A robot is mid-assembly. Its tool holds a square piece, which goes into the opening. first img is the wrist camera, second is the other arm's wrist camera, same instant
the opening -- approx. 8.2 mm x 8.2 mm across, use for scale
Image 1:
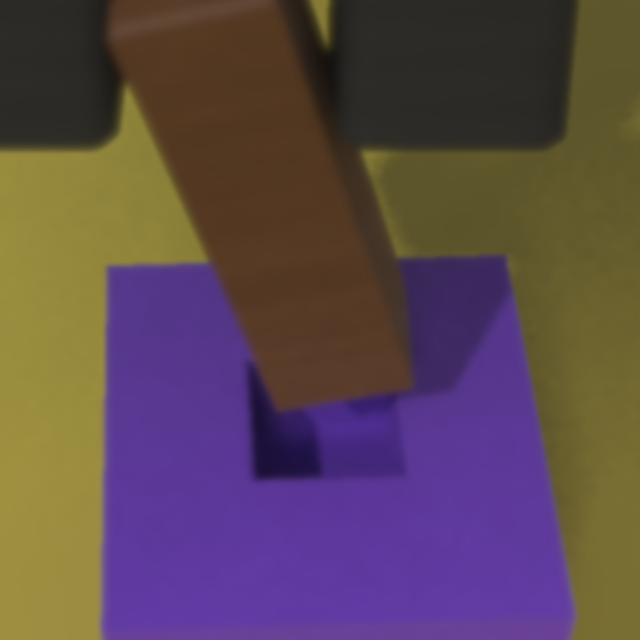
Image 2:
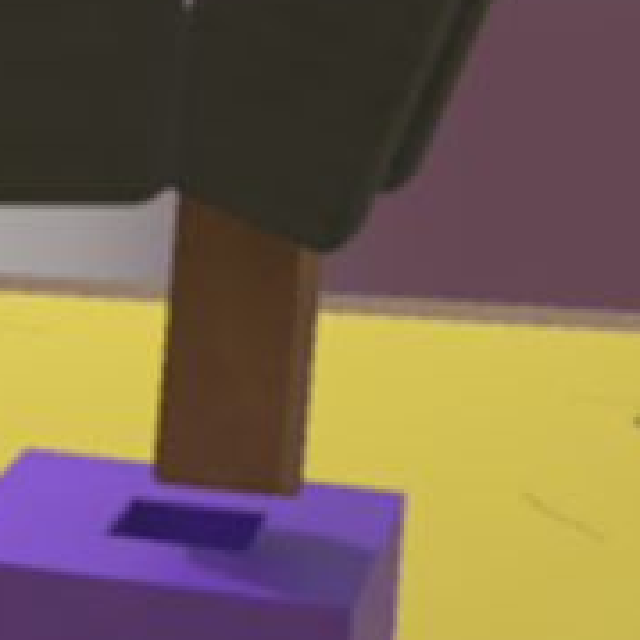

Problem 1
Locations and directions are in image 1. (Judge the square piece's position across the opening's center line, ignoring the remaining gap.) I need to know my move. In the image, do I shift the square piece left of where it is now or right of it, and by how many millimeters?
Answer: Left of it, 1 mm
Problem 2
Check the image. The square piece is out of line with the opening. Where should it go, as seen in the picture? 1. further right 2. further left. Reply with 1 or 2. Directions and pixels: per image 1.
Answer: 2
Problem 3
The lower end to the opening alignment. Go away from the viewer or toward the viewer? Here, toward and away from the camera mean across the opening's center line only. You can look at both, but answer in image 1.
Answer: toward
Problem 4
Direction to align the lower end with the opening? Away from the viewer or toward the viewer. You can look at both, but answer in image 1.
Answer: toward
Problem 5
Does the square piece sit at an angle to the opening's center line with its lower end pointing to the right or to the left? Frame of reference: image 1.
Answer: right
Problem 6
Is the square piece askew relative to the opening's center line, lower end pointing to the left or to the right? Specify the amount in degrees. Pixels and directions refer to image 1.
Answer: right, 16°
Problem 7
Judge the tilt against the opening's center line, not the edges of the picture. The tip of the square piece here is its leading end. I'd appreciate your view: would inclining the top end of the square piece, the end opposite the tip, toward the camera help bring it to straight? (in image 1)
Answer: No
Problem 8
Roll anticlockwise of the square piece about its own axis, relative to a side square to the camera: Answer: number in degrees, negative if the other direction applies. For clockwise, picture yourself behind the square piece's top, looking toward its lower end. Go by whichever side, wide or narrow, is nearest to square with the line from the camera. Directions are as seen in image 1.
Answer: -14
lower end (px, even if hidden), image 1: x=343, y=349
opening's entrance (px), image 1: x=325, y=414
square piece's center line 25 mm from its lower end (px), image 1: x=215, y=22
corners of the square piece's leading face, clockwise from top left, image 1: x=283, y=312, x=398, y=291, x=407, y=387, x=286, y=408
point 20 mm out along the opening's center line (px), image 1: x=342, y=155
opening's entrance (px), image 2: x=187, y=523
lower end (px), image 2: x=227, y=491
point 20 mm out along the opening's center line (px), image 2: x=206, y=192
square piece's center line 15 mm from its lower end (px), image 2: x=250, y=236
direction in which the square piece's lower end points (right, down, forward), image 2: [-0.10, 0.99, -0.05]
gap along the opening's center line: 3 mm
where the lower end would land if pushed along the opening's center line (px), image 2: x=224, y=533
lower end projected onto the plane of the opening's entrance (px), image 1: x=341, y=378
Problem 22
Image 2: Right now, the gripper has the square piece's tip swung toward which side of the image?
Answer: Left
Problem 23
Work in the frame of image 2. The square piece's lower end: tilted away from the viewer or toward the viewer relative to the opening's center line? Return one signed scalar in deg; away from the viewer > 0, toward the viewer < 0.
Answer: -16
